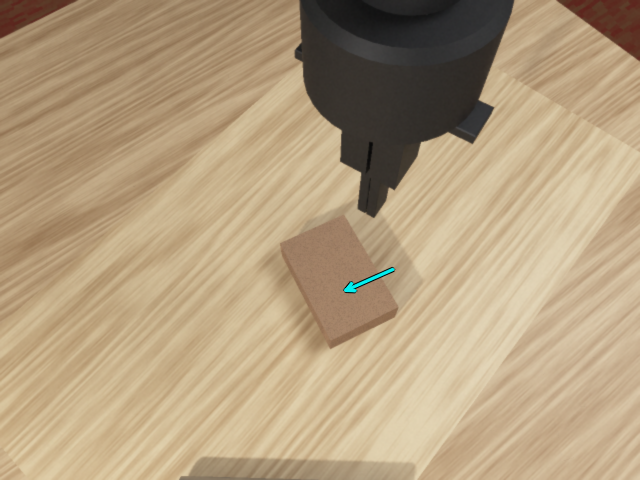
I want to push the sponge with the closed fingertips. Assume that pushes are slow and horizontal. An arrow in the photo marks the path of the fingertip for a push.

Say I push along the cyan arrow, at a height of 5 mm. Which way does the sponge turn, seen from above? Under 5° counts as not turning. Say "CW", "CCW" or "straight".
CW
